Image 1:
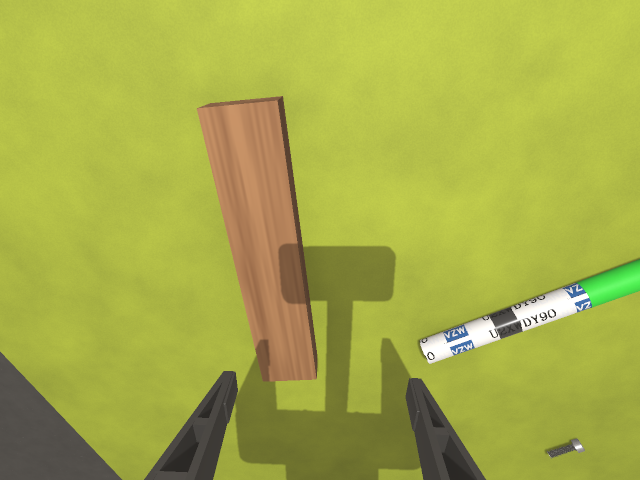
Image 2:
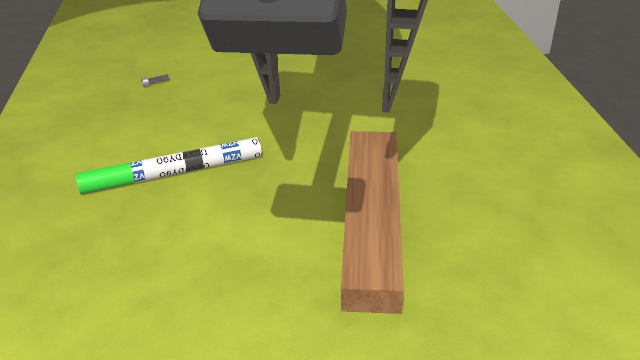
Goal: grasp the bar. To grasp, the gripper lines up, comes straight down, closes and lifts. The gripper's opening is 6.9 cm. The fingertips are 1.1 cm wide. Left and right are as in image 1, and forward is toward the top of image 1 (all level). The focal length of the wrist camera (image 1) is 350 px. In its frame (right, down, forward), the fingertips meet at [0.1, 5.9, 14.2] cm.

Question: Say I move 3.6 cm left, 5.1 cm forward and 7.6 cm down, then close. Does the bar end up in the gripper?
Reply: Yes

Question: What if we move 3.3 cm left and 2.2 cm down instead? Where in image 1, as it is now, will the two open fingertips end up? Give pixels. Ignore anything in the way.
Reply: [178, 339] and [326, 345]

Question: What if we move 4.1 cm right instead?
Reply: [338, 383] and [511, 390]
